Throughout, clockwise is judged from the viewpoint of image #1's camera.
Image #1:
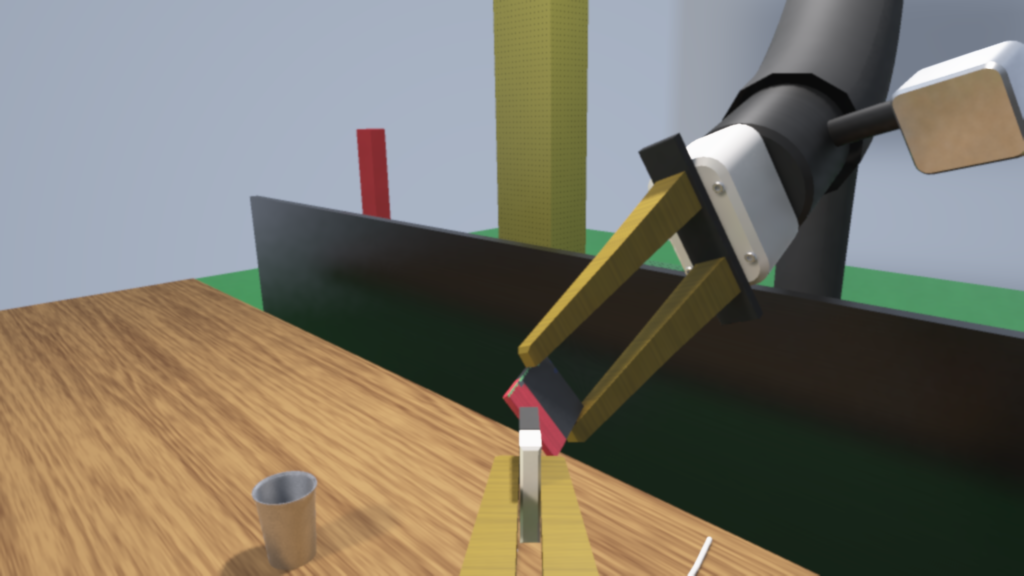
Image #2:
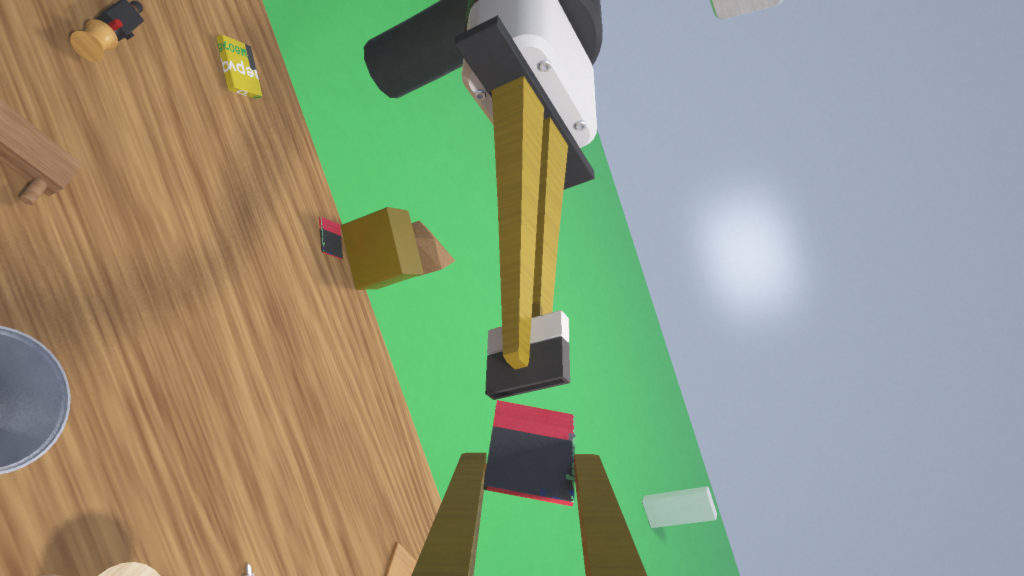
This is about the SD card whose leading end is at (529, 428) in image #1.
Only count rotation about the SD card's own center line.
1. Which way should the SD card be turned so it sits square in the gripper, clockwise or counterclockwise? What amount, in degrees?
10° clockwise

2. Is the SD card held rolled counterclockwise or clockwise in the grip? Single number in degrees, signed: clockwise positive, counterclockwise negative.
-10
